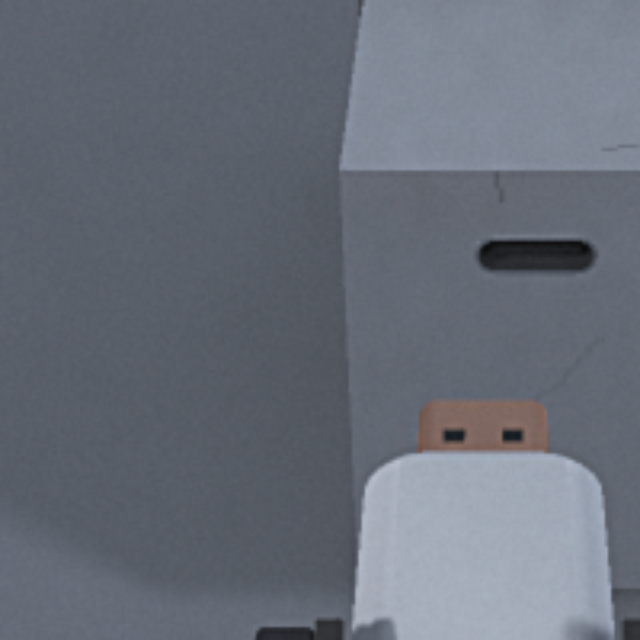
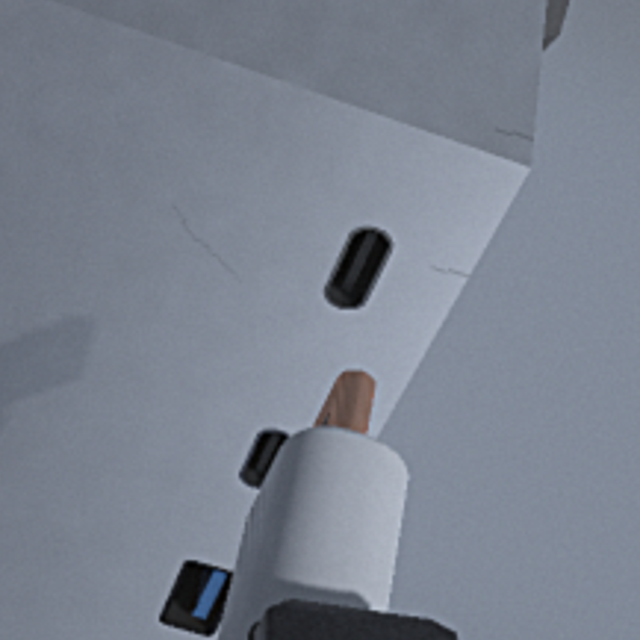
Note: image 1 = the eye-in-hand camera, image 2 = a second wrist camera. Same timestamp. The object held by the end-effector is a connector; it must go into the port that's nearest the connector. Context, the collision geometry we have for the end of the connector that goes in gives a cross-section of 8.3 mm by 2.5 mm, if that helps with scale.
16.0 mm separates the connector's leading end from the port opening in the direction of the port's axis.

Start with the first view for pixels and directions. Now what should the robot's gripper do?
Shift the connector 4 mm to the right. Then guide it straight in.
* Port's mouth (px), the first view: (535, 255)
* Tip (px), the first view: (483, 412)
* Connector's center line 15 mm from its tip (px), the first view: (483, 609)
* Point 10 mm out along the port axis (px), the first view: (540, 349)
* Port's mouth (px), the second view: (357, 269)
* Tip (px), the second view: (343, 406)
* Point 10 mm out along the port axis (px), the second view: (337, 371)
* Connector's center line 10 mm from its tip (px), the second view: (317, 534)
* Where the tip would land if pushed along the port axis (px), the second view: (375, 234)
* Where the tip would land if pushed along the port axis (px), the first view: (483, 254)

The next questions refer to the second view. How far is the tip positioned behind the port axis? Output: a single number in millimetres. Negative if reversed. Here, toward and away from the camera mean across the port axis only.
-4

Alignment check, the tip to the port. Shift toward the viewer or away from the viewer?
Away
